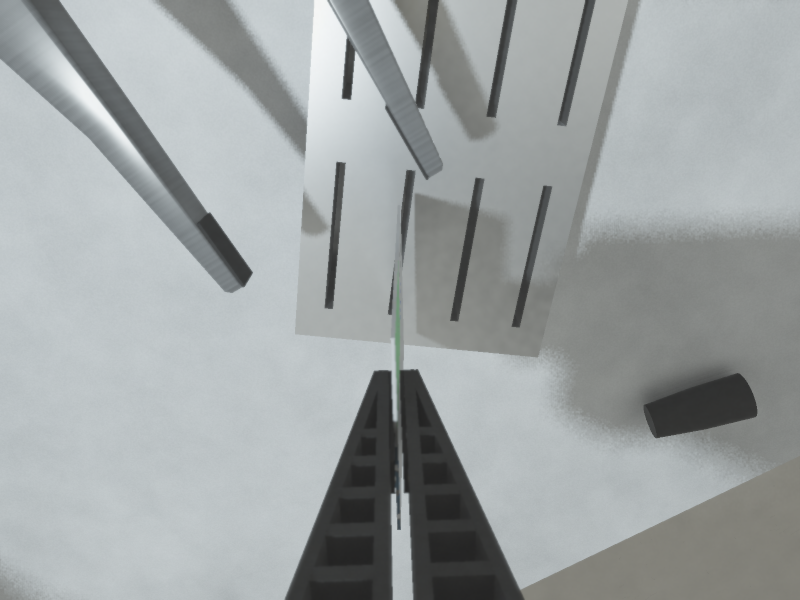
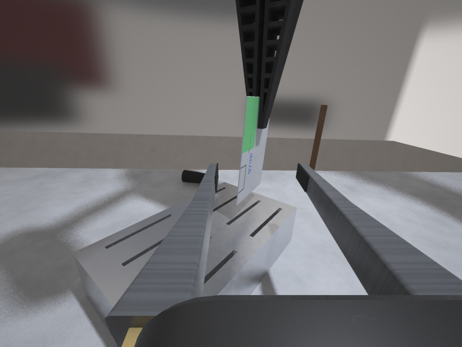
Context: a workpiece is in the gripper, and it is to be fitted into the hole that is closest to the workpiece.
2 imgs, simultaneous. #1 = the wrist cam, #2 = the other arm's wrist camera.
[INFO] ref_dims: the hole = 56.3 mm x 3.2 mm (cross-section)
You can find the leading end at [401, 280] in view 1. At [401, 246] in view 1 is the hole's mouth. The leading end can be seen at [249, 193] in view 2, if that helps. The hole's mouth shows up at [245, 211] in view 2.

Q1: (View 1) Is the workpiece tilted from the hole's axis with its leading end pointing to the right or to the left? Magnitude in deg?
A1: Right, 2°
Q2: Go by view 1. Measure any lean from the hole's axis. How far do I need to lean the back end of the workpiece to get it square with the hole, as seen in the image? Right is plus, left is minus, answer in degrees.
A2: 2°
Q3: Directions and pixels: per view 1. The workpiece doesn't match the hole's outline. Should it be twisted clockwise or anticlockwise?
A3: clockwise
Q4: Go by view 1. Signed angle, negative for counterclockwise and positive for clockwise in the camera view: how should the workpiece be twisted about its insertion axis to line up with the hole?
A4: 8°
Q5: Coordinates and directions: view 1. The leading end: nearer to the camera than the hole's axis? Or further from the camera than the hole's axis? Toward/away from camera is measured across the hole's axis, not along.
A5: Further
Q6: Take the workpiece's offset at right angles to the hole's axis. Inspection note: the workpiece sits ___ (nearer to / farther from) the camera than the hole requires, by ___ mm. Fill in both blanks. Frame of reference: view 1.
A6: Farther from, 5.6 mm
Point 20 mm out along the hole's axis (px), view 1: [402, 269]
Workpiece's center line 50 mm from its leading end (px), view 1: [398, 358]
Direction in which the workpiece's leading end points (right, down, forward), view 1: [0.01, -0.45, 0.89]
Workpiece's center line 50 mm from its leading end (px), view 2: [255, 141]
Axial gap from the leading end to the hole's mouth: 17.0 mm
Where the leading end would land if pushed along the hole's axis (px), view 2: [248, 208]
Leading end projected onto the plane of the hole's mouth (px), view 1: [399, 260]
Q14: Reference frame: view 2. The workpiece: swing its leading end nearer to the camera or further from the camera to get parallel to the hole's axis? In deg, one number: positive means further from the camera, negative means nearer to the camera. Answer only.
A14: -1
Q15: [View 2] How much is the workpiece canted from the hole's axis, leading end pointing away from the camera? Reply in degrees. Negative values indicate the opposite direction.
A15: 1
